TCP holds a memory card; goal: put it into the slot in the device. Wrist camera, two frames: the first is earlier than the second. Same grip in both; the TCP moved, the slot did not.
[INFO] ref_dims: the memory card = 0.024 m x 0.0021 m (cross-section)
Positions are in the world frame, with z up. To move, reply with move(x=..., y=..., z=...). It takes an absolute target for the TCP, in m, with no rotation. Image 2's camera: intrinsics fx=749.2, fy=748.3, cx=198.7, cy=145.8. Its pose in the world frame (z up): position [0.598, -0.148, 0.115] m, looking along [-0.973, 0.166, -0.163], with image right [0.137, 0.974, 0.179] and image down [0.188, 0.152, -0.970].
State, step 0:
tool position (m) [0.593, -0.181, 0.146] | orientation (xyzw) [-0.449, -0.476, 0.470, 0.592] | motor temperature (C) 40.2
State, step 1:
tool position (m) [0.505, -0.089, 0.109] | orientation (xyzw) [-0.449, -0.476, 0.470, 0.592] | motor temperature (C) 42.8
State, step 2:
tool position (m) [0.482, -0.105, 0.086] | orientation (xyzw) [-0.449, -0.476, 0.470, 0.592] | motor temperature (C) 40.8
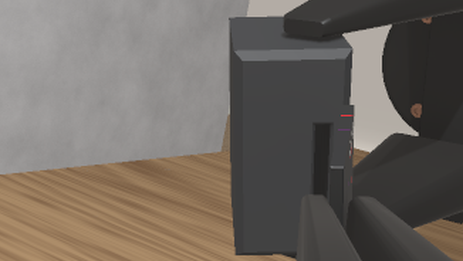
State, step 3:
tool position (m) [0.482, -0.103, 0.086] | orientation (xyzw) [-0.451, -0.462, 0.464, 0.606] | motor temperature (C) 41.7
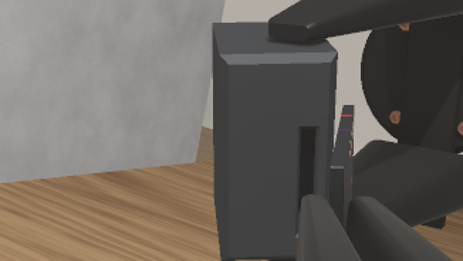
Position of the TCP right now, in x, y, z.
[0.482, -0.103, 0.086]
